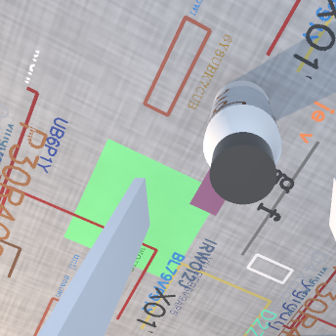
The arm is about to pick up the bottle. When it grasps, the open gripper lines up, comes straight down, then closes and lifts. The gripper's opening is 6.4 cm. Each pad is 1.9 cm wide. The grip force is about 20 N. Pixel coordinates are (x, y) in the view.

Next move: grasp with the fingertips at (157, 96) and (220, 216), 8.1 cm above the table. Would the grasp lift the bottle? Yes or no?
No
